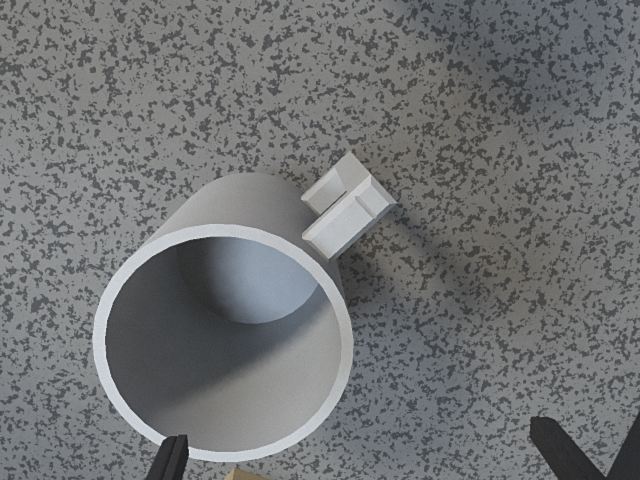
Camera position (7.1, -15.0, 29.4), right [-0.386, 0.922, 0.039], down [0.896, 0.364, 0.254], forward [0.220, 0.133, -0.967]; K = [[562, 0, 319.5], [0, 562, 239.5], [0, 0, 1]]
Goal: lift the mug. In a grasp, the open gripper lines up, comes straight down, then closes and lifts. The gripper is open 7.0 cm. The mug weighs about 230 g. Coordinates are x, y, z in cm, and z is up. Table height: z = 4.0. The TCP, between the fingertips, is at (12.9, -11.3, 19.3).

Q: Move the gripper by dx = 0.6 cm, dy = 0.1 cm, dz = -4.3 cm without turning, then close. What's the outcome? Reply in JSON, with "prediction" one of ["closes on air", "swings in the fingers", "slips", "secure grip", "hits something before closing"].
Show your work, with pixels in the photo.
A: Open fingertips: (212, 369) and (460, 357)
Their height above the table: 11.0 cm
Way in: clear.
Between the pads: nothing. They close 0.7 cm short of it.
Answer: {"prediction": "closes on air"}

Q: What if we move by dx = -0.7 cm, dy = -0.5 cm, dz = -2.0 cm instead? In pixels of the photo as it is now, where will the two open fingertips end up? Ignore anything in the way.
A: (196, 360) and (492, 346)

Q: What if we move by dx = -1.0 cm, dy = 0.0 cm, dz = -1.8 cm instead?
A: (217, 362) and (517, 348)

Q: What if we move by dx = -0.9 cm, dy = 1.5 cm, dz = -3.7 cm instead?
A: (279, 351) and (538, 339)
